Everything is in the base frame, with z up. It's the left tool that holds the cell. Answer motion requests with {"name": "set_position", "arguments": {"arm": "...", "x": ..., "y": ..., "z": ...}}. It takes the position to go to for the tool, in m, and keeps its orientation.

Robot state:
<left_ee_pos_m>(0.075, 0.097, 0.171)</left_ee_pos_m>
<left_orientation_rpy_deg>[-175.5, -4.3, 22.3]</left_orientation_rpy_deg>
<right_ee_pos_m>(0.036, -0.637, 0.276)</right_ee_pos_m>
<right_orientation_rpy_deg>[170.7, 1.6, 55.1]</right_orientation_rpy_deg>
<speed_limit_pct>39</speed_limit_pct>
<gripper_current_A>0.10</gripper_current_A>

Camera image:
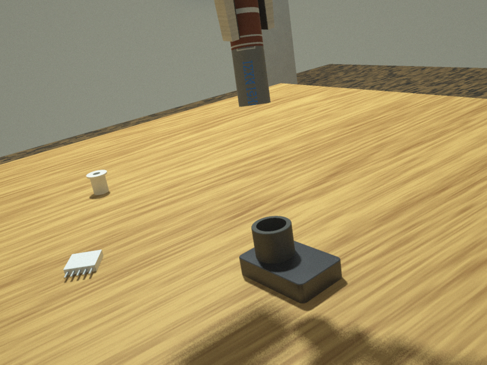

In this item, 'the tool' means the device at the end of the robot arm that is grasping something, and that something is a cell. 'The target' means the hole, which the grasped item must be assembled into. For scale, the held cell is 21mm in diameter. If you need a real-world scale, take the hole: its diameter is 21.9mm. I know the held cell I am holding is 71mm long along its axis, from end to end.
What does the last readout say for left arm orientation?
[-175.5, -4.3, 22.3]
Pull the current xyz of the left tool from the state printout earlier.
(0.075, 0.097, 0.171)
